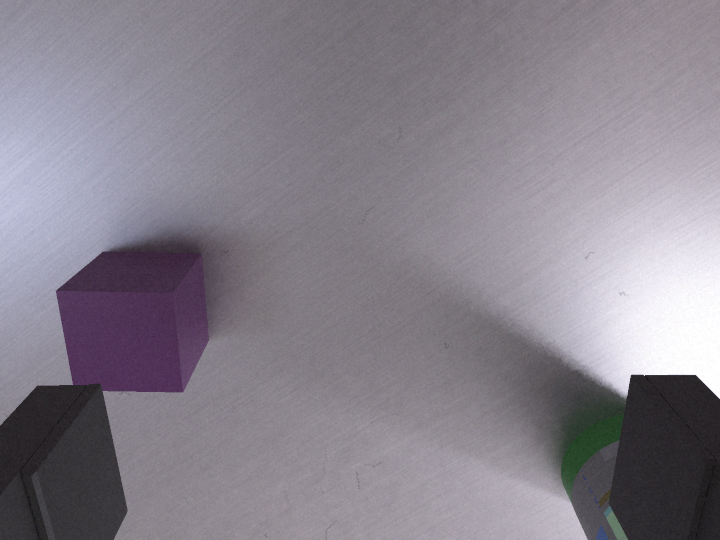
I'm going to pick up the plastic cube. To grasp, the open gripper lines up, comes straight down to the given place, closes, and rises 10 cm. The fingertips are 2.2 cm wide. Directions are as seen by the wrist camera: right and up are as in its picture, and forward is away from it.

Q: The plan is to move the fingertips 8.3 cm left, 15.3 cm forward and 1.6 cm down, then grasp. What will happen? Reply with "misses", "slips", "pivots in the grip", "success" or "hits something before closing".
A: success

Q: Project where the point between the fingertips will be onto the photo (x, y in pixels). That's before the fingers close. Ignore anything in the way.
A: [155, 370]
